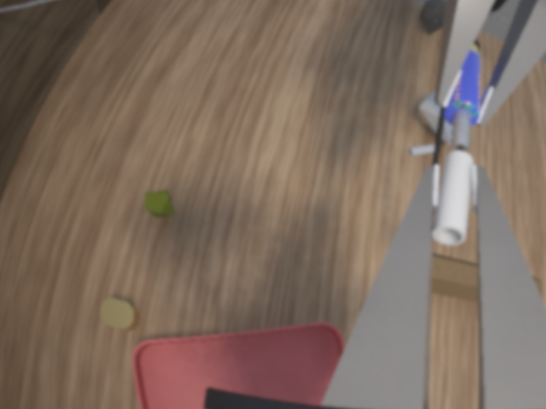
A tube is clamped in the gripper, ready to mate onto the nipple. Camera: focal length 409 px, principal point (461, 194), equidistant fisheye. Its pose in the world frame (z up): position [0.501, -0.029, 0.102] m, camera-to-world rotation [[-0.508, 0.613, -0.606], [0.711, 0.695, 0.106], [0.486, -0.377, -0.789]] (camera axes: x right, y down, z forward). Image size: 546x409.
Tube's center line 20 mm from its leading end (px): (452, 207)
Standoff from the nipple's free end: 0.51 cm
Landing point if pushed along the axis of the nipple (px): (459, 149)
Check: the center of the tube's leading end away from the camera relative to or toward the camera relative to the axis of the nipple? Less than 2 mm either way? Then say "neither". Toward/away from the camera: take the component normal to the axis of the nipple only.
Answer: neither
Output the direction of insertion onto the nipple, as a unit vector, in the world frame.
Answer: [-0.87, -0.47, -0.16]
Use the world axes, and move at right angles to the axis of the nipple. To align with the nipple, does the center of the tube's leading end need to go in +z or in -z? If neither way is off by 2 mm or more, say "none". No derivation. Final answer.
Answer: none
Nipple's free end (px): (460, 149)
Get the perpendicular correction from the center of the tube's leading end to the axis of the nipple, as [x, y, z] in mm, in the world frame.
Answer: [-0.1, 0.1, 0.1]
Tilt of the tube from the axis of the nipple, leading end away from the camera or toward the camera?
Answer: Away
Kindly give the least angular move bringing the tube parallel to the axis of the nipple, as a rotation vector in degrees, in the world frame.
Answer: [-1, 1, 5]
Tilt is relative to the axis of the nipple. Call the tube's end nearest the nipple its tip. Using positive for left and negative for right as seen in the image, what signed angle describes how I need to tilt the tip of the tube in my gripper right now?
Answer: 3.5°
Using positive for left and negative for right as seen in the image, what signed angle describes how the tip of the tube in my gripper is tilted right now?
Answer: -3.5°
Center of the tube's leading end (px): (459, 160)
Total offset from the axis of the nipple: 0.02 cm
